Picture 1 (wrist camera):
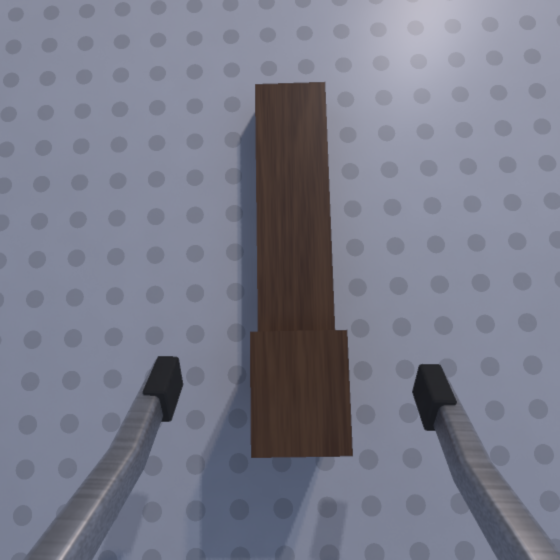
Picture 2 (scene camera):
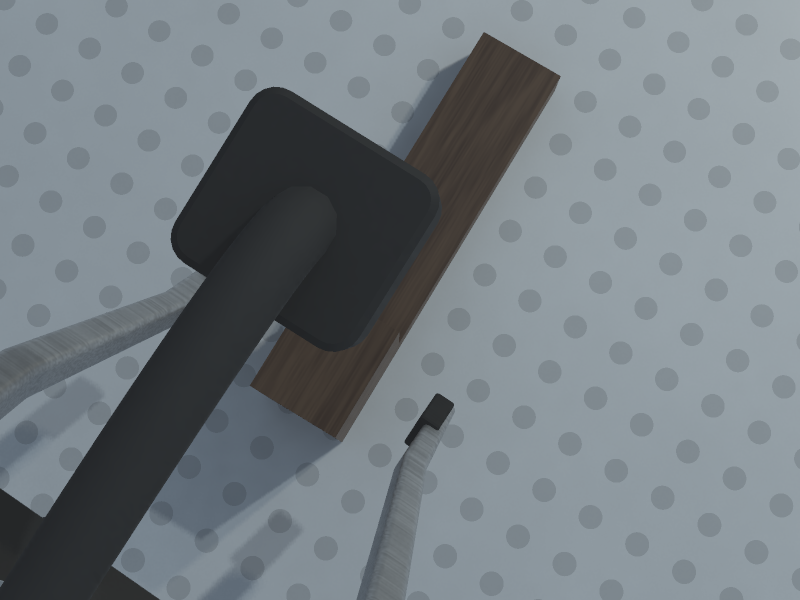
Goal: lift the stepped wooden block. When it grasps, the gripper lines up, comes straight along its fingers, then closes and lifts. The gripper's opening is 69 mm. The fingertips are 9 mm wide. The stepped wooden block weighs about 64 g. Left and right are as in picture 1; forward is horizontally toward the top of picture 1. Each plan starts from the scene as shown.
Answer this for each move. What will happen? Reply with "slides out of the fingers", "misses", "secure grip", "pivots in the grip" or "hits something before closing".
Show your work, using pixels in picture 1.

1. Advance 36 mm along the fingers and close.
Open fingertips: [205, 301] and [390, 306]
Their height above the table: 23 mm
Way in: clear.
The fingers overlap it by 37 mm from their tips.
Width at the pads: 29 mm
Once gripped, the pads press on it head-on.
Weight: about 64 g
Center of mass: [295, 289]
The pads can hold that.
Answer: secure grip

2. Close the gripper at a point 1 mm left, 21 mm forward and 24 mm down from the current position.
Open fingertips: [197, 306] and [387, 311]
Their height above the table: 27 mm
Way in: clear.
The fingers overlap it by 32 mm from their tips.
Width at the pads: 29 mm
Once gripped, the pads press on it head-on.
Weight: about 64 g
Center of mass: [295, 289]
The pads can hold that.
Answer: secure grip

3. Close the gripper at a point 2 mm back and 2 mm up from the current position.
Open fingertips: [179, 377] and [416, 385]
Their height above the table: 53 mm
Way in: clear.
Between the pads: nothing. They close 2 mm short of it.
Answer: misses

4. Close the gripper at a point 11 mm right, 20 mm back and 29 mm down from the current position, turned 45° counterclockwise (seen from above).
Open fingertips: [256, 492] and [392, 355]
Their height above the table: 22 mm
Way in: clear.
The fingers overlap it by 15 mm from their tips.
They meet a corner or a slope.
That's too steep for friction to hold.
Answer: slides out of the fingers

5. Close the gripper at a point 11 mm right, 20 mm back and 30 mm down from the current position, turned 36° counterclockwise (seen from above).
Open fingertips: [249, 481] and [403, 369]
Their height above the table: 21 mm
Way in: clear.
The fingers overlap it by 14 mm from their tips.
They meet a corner or a slope.
That's too steep for friction to hold.
Answer: slides out of the fingers

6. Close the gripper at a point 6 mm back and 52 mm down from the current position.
Open fingertips: [213, 374] and [375, 379]
Their height above the table: -1 mm
Way in: a finger hits the table at [199, 393].
Answer: hits something before closing

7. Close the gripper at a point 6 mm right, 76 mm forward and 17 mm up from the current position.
Open fingertips: [196, 101] and [443, 104]
Their height above the table: 68 mm
Way in: clear.
Between the pads: nothing. They close 56 mm to the side of it.
Answer: misses
